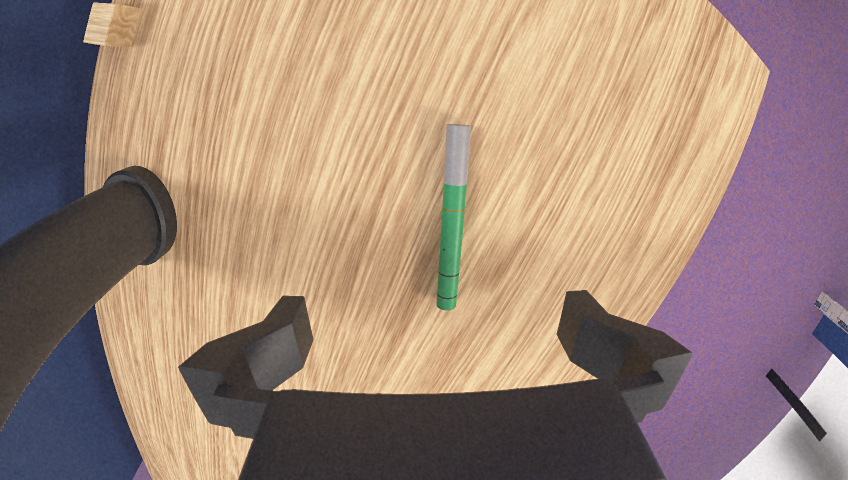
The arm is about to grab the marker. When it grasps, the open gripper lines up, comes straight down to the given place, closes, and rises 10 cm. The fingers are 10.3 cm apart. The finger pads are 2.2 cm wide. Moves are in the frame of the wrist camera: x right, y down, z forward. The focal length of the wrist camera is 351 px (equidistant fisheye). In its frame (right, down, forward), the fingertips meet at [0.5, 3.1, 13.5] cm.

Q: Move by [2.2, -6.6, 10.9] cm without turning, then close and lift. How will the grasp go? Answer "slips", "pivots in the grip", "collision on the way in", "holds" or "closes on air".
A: holds

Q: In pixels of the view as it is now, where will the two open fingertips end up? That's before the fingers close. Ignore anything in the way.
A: [388, 192] and [532, 191]
